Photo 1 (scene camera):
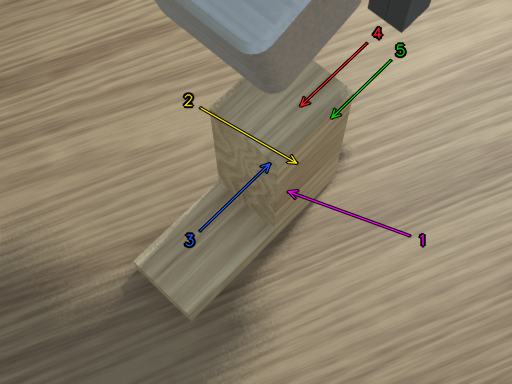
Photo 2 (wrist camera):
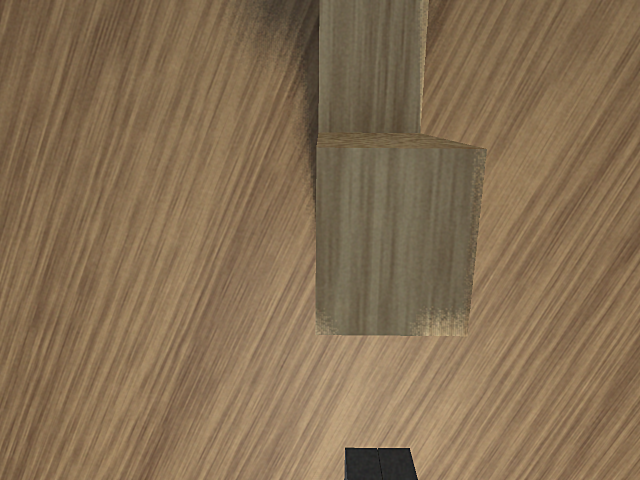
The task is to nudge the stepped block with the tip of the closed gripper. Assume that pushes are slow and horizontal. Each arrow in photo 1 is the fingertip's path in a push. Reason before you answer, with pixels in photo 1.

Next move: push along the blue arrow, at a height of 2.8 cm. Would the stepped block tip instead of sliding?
Center of mass: (267, 163)
Path: (200, 230) to (269, 163)
The push is 2.8 cm up, and the edge of the base is 2.6 cm past the center of mass.
Tipping takes table friction over about 0.9, and most tables have less.
Answer: No
